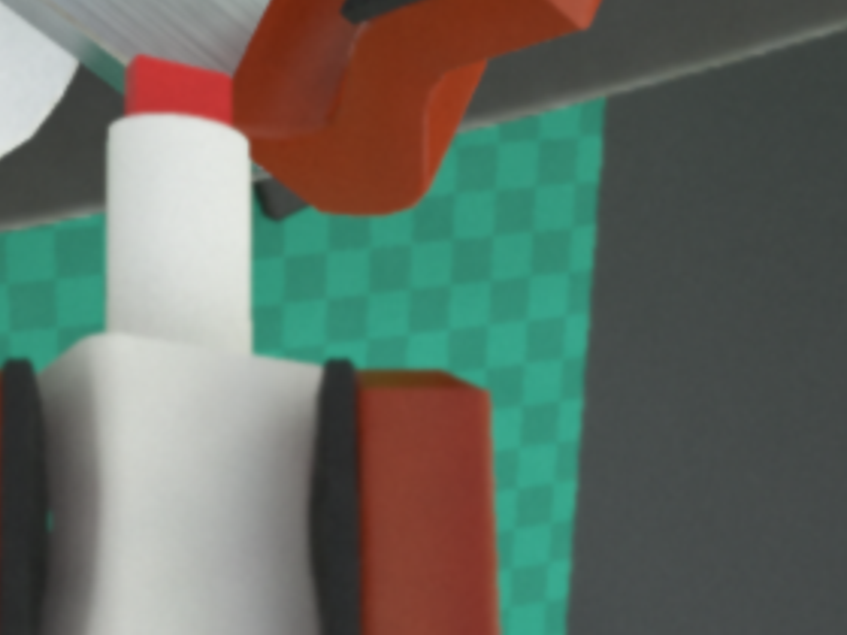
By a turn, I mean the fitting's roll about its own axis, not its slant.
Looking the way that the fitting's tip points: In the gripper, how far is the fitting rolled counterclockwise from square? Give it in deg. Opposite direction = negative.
-26
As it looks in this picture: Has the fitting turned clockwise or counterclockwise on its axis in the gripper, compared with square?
clockwise
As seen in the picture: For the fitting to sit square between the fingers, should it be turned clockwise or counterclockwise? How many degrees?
counterclockwise, 26°
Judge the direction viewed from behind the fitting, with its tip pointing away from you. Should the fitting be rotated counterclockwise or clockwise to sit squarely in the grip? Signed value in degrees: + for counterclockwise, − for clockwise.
+26
